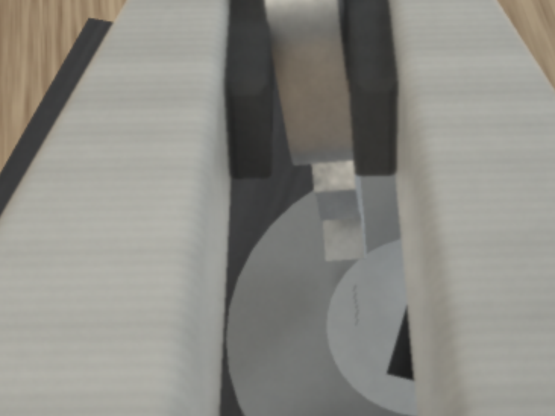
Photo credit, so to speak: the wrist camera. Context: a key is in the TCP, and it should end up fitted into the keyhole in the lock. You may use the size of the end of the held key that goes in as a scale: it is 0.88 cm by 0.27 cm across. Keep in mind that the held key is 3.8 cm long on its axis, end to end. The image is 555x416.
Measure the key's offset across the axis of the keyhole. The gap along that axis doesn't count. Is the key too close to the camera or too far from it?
Too far
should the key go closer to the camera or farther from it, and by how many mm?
closer to the camera, 5.1 mm
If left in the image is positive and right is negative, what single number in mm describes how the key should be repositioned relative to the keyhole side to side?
-5.2 mm
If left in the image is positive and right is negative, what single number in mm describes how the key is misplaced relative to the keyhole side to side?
+5.2 mm
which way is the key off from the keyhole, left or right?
left
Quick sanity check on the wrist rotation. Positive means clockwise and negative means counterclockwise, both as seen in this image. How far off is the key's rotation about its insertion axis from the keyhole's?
-19°
